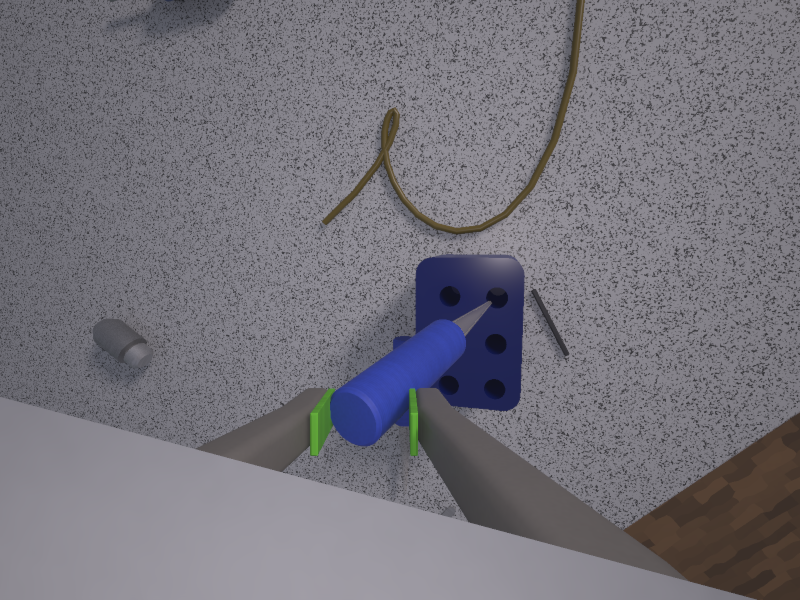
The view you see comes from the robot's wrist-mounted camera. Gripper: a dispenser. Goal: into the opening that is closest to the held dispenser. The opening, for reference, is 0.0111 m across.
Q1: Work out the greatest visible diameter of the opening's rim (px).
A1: 22
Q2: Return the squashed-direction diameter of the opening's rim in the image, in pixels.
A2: 21
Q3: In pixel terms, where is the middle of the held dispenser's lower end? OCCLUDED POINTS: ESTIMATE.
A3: (489, 302)
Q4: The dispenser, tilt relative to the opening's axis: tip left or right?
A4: right
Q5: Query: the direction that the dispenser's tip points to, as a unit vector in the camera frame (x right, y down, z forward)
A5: [0.48, -0.22, 0.85]
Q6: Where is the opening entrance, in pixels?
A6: (497, 297)
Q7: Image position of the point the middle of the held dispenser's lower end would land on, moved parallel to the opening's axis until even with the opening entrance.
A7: (490, 298)
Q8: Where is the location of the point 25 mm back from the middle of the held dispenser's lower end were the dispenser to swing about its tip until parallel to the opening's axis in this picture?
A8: (487, 311)
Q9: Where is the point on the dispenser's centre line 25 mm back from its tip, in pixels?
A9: (472, 317)
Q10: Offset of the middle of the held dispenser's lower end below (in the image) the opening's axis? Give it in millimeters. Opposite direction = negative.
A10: +0.3
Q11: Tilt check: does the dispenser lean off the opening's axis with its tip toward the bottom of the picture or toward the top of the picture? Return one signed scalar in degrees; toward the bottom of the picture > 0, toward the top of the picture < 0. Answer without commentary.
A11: -7
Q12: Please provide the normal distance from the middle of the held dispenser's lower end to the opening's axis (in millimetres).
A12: 3.3
